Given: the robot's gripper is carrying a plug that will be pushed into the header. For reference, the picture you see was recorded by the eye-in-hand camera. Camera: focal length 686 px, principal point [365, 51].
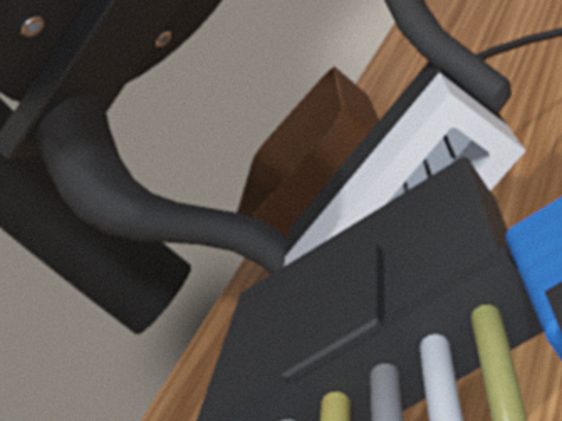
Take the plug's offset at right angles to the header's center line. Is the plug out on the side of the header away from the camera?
No
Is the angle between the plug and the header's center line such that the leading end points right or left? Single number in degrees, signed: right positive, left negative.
3.1
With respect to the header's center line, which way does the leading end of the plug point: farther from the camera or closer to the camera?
Farther
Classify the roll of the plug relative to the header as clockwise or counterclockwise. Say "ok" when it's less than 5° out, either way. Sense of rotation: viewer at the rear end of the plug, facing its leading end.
Clockwise
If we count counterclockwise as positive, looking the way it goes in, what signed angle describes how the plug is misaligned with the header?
-17.6°
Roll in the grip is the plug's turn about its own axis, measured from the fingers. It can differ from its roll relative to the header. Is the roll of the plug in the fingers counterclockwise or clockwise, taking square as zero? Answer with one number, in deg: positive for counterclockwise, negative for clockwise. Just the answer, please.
0.0
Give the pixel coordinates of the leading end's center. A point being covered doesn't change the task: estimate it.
[365, 248]
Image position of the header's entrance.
[400, 223]
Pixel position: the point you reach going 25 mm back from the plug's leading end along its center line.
[361, 365]
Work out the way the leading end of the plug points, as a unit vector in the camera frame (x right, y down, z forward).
[0.02, -0.22, 0.98]
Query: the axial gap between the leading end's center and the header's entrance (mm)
21.5 mm
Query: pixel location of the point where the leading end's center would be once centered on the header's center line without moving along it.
[413, 295]
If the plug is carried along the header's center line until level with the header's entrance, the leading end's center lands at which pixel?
[360, 183]
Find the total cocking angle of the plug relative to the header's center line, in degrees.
3.6°
